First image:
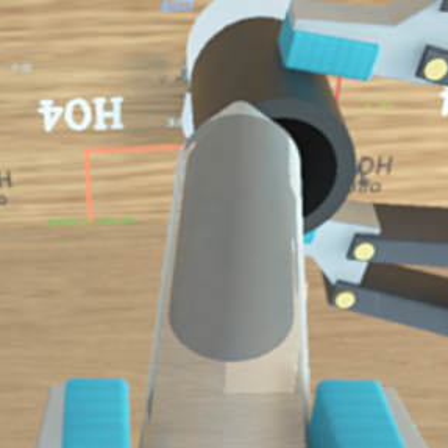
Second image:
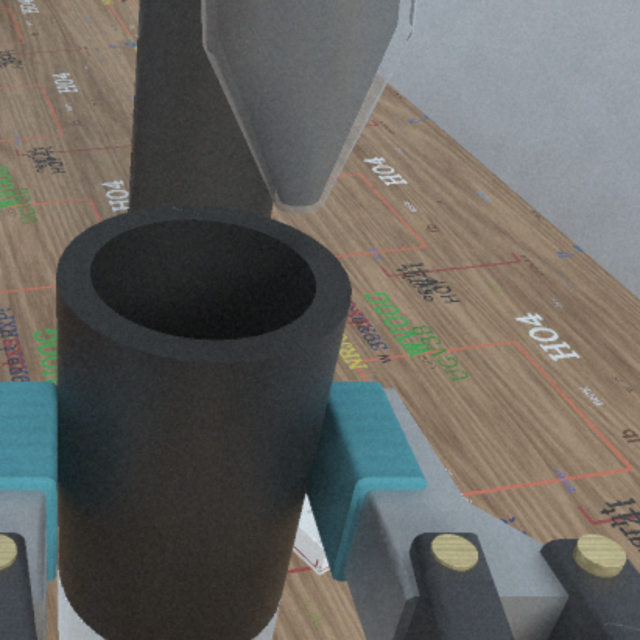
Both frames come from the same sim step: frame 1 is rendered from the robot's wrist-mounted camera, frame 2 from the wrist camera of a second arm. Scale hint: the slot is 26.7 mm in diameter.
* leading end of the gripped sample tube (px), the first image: (239, 114)
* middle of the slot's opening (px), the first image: (275, 174)
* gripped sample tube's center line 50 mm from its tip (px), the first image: (232, 261)
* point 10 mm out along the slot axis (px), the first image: (280, 196)
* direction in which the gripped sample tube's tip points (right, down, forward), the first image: [0.14, -0.70, 0.70]
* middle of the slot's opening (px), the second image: (201, 274)
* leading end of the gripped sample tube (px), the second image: (299, 204)
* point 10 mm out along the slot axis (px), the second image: (210, 198)
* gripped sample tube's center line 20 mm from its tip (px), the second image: (305, 43)
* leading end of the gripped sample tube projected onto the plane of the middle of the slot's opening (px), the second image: (295, 225)
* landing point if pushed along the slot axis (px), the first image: (238, 108)
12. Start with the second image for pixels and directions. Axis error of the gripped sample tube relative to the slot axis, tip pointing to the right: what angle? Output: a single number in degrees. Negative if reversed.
+7
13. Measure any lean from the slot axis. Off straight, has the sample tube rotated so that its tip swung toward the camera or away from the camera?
Toward the camera
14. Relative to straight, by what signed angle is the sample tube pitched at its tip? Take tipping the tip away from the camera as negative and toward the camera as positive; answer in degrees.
+3°
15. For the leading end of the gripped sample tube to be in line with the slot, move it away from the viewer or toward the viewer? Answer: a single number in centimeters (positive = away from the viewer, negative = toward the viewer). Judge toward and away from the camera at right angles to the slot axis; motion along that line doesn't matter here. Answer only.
-1.5
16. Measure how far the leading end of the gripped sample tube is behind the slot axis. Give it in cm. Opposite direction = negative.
+1.5
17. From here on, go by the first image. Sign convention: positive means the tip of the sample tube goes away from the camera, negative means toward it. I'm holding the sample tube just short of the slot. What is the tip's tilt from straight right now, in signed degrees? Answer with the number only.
-4
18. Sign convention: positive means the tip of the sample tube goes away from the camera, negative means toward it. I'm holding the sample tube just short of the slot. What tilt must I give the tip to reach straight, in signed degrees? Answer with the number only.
4
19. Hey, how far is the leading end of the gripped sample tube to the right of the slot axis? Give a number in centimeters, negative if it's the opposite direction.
-0.5
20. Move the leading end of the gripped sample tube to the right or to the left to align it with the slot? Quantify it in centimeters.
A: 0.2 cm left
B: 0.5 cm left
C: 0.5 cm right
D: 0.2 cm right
C
